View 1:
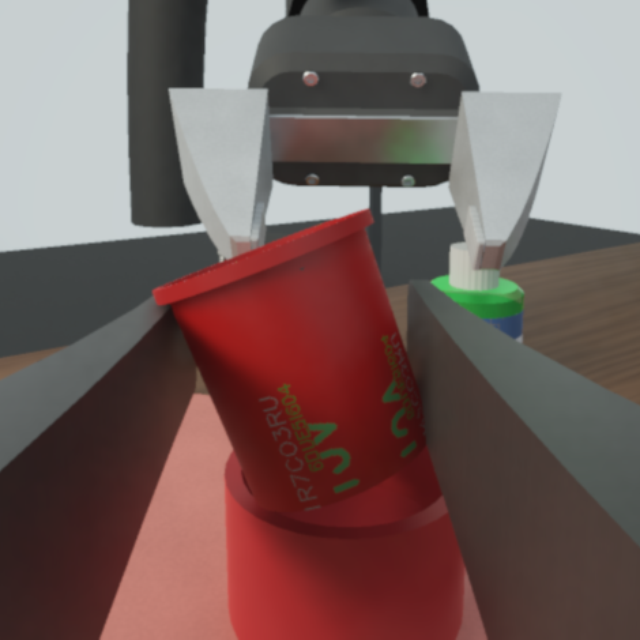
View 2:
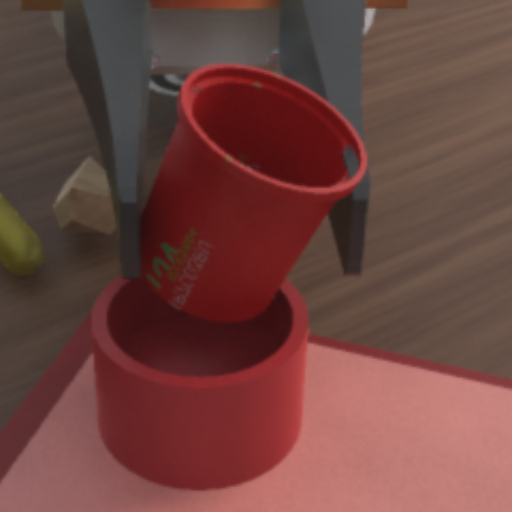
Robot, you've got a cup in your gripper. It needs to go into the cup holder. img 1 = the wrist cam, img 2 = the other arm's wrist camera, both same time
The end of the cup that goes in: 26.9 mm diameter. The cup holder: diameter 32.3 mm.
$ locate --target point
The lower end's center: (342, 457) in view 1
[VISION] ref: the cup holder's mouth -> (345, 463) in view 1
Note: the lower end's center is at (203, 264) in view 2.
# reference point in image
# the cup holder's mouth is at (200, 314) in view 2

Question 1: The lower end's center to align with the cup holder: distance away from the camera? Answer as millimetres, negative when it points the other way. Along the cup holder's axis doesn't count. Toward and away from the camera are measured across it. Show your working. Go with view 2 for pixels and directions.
View 2: lower end at (203, 264), cup holder at (200, 314)
View 1: lower end at (342, 457), cup holder at (345, 463)
Let g be the gap along the axis, d the offset away from view 2's camera, and s the offset to the right in view 2
s ≈ 0.6 mm
In view 2 it looks 8.7 mm out along the axis: 0.79 g + 0.61 d = 8.7
In view 1 it looks 0.8 mm out along the axis: 0.87 g - 0.49 d - 0.01 s = 0.8
Solving: g = 5.2 mm, d = 7.6 mm
So: -7.6

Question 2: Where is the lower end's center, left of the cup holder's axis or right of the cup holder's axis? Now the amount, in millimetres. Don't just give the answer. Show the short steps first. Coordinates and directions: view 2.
Lower end at (203, 264), cup holder at (200, 314)
Gap along the axis ≈ 5.2 mm
Pushed straight in, it lands at (203, 287)
Its miss has a component of 3.5 px right
Scale that way ≈ 5.7 px/mm
Offset = 3.5 / 5.7 = 0.6 mm
So: right, 0.6 mm

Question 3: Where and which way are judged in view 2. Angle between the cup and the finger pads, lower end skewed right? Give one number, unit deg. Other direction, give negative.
-21

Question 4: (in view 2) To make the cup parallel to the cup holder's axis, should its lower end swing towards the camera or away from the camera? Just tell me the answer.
towards
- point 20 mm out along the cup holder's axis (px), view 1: (346, 340)
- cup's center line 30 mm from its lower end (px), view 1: (267, 261)
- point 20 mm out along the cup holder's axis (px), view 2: (200, 215)
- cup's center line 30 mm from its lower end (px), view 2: (270, 133)
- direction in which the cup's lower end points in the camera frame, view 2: [-0.36, 0.76, 0.54]
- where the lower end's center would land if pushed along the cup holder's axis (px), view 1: (342, 490)

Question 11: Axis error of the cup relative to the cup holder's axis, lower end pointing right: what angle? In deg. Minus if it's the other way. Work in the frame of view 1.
21

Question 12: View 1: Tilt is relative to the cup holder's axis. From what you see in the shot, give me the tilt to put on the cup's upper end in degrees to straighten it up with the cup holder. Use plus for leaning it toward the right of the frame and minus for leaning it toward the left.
21°

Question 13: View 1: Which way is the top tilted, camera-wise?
Away from the camera.

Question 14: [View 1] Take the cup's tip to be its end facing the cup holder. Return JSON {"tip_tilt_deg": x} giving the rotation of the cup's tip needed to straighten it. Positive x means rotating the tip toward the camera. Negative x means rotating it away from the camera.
{"tip_tilt_deg": -7}
